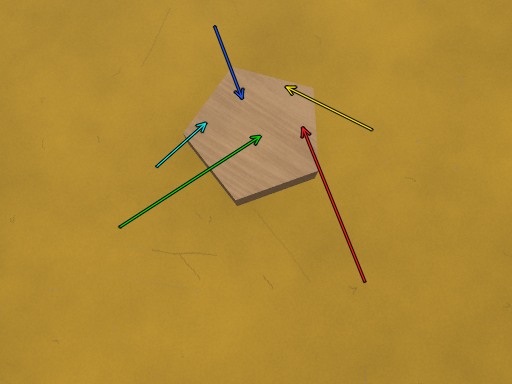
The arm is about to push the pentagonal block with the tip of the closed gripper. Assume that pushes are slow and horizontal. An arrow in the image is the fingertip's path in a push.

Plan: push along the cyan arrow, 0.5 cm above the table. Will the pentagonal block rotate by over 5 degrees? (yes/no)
yes
